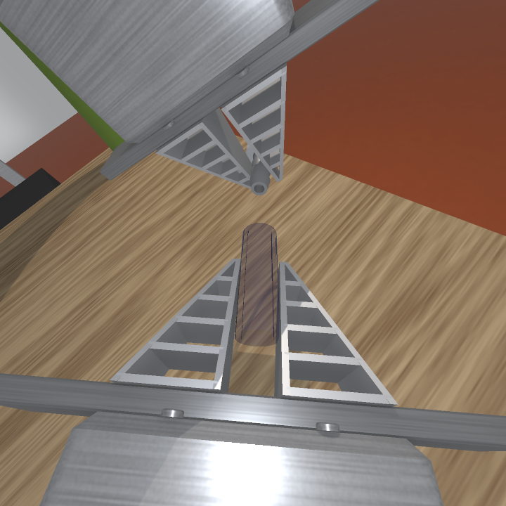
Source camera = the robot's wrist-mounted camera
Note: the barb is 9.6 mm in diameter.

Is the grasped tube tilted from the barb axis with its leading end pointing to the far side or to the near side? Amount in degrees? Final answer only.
1° to the far side
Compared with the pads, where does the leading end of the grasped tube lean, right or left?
left
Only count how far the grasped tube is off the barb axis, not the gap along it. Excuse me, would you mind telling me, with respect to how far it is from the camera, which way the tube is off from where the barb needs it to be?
Too far from the camera
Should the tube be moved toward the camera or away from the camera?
toward the camera
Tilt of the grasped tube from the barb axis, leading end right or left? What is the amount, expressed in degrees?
2° left
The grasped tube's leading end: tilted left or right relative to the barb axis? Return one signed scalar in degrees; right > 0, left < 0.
-2
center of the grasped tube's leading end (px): (259, 234)
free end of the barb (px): (259, 188)
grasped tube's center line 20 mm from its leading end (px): (258, 275)
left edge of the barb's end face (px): (250, 188)
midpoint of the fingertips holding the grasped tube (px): (259, 265)
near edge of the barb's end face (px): (259, 181)
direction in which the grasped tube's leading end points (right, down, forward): [0.03, -0.78, 0.63]
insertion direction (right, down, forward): [0.07, -0.78, 0.62]
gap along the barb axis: 23.3 mm
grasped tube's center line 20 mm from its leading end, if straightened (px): (256, 275)
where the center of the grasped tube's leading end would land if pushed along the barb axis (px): (262, 197)
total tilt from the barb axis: 2°
